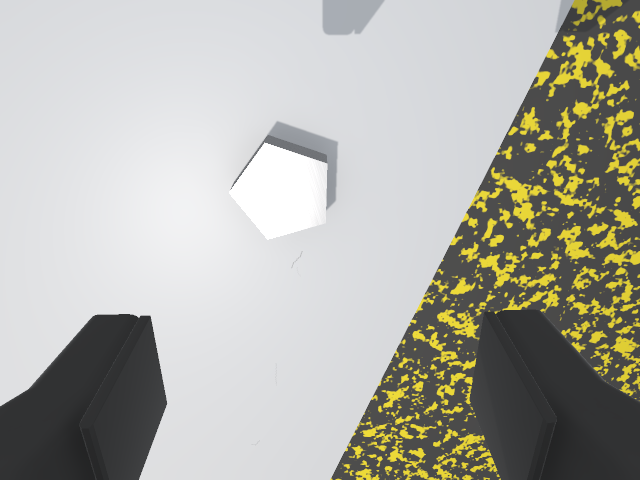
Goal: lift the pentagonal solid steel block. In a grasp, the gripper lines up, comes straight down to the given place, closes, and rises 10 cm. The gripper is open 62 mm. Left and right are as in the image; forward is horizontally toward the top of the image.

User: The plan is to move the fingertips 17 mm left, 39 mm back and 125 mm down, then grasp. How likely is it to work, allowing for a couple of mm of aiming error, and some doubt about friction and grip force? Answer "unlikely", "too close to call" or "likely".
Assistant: unlikely

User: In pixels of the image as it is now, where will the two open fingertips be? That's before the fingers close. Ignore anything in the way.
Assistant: (213, 249) and (346, 248)

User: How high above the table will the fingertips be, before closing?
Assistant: 7 mm

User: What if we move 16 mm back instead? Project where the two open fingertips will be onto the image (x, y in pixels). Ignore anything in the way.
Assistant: (170, 419) and (465, 416)

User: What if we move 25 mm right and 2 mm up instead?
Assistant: (284, 367) and (605, 363)

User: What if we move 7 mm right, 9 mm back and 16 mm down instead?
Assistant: (215, 345) and (478, 342)

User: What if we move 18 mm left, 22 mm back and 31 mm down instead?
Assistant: (138, 349) and (364, 346)
